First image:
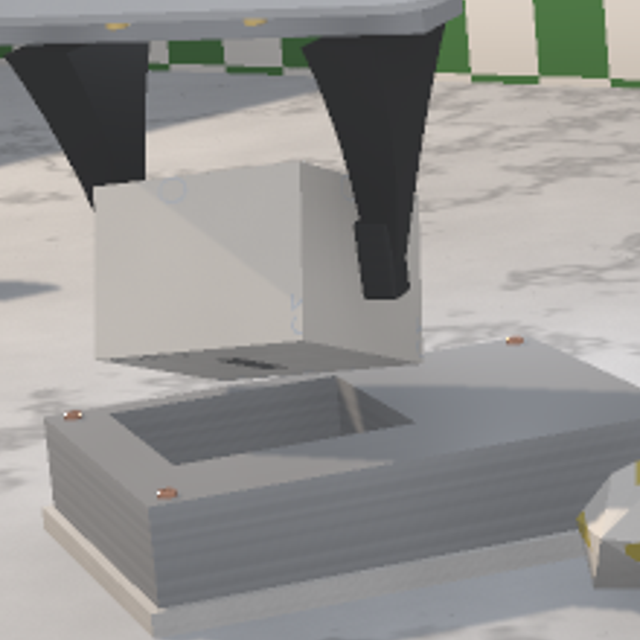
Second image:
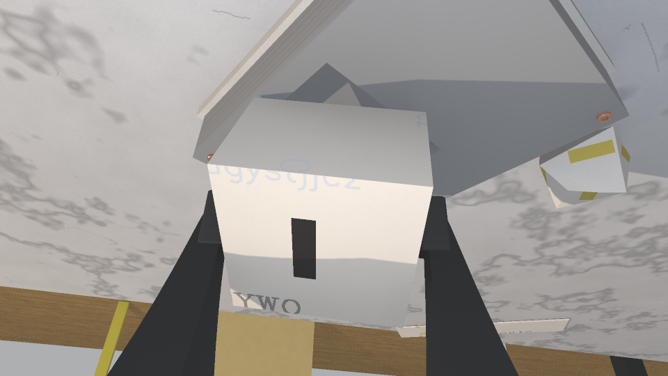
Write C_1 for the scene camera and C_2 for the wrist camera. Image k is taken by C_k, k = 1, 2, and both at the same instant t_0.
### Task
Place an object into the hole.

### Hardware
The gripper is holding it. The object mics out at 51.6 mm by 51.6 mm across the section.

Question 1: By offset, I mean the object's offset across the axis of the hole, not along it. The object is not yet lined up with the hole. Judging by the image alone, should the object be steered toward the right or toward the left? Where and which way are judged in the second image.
Toward the left

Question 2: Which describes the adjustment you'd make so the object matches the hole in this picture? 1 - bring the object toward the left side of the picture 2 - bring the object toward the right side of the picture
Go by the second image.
1

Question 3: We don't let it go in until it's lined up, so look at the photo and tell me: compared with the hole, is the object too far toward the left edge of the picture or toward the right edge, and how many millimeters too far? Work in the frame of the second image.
Toward the right edge, 1.3 mm

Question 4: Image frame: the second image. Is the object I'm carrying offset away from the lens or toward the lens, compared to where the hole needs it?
It's offset toward the lens.

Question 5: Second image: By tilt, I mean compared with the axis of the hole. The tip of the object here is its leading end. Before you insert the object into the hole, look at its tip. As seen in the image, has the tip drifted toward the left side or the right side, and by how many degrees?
The right side, 6 degrees

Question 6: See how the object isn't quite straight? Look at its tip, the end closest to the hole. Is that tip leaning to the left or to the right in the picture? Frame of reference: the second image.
Right

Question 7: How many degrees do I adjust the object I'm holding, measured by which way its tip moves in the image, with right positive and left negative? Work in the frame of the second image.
-6°

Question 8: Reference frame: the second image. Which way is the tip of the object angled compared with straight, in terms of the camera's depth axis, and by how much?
Away from the camera, 19°

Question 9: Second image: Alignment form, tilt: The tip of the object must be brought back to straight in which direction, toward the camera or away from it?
The tip must be brought back 19° toward the camera.
